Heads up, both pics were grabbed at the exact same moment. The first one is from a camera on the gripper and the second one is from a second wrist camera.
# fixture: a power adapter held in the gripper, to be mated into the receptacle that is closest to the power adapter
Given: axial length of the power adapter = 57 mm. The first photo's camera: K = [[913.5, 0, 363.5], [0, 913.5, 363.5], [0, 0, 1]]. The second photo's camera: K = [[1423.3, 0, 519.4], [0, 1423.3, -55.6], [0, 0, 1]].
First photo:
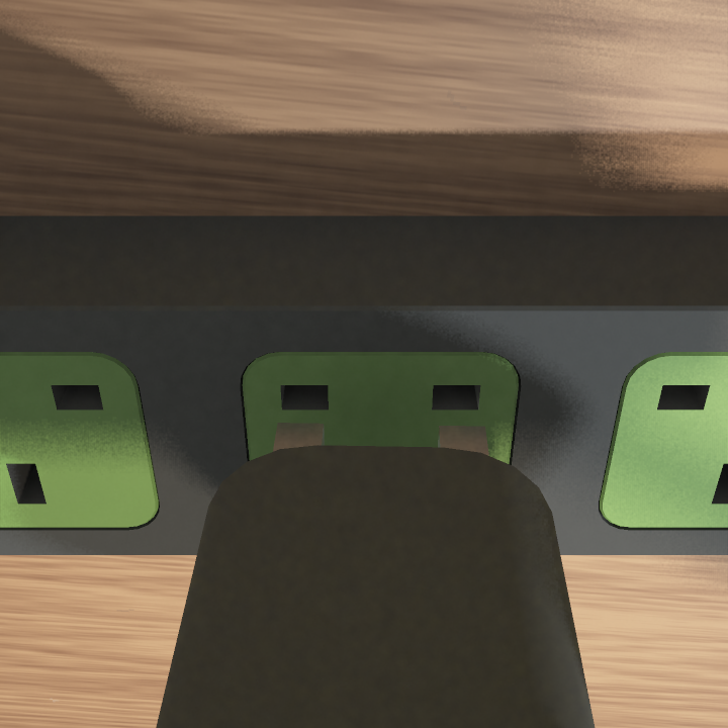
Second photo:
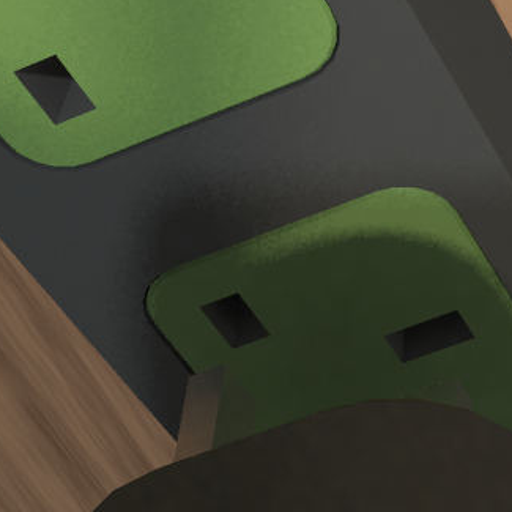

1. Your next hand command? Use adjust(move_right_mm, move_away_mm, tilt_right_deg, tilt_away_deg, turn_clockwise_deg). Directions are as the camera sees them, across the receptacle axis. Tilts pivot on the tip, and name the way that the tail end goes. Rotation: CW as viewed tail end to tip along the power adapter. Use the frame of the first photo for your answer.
adjust(0.0, 0.0, 2, 0, 0)
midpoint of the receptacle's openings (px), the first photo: (379,447)
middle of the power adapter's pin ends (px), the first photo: (380,484)
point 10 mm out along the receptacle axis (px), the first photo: (380,493)
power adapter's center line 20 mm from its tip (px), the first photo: (378,592)
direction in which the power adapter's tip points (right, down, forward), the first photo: [0.03, -0.58, 0.82]
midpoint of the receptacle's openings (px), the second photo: (365,359)
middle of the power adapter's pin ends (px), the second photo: (361,421)
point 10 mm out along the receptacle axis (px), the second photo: (360,435)
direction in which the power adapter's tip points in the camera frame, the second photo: [-0.05, -0.54, 0.84]
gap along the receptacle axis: 8.2 mm
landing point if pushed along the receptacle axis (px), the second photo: (365,359)
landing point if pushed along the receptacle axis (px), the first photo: (379,447)
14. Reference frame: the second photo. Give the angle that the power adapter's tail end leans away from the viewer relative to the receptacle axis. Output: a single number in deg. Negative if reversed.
1
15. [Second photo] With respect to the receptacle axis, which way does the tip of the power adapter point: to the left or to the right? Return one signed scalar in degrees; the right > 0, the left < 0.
-1
